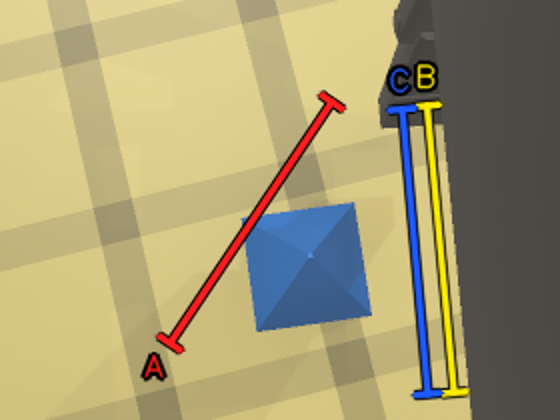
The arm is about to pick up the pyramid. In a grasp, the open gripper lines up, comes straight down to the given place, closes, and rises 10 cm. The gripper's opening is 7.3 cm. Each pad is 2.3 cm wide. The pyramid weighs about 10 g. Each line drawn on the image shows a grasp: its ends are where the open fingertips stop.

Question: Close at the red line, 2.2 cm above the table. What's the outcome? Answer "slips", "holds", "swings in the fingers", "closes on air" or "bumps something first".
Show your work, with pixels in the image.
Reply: Open fingertips: [170, 343] and [331, 102]
Way in: clear.
The fingers overlap it by 0.2 cm from their tips.
They meet a corner or a slope.
That's too steep for friction to hold.
Answer: slips
